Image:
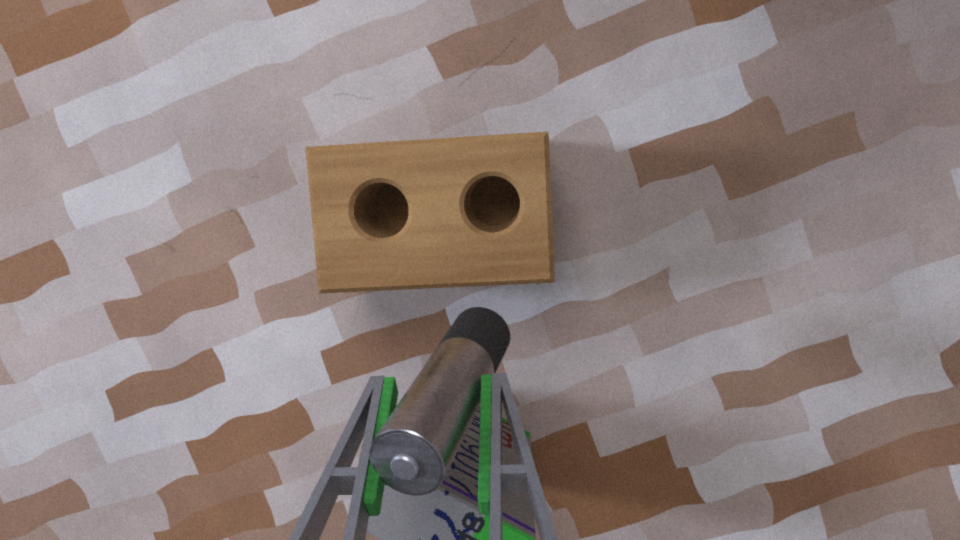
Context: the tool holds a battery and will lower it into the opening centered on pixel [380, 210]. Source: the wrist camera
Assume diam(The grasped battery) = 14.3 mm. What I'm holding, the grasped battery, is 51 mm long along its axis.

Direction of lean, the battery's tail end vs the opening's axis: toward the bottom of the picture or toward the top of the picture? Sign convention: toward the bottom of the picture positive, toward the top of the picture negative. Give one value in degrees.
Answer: +14
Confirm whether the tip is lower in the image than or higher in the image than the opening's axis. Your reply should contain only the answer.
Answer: Lower
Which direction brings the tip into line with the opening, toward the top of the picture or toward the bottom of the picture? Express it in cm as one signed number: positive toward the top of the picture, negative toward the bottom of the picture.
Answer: +2.87
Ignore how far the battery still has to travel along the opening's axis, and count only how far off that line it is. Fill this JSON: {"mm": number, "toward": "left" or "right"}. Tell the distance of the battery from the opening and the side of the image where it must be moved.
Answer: {"mm": 28.0, "toward": "left"}
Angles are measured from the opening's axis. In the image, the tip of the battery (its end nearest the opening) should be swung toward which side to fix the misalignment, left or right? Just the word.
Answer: left
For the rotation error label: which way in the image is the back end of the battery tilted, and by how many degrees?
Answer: Left, 13°
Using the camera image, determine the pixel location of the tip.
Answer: [482, 332]
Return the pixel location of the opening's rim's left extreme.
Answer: [352, 210]
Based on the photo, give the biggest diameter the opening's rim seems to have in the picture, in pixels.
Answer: 57
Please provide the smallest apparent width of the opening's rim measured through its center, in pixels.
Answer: 55
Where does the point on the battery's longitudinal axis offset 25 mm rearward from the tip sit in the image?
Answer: [450, 388]
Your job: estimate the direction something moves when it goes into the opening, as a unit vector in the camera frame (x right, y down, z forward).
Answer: [0.06, -0.14, 0.99]
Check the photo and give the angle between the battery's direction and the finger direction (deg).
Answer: 22
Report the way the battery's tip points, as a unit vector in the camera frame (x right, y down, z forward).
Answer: [0.28, -0.38, 0.88]
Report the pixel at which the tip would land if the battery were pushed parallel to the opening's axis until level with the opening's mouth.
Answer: [485, 318]
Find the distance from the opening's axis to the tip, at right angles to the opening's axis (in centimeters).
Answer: 4.00
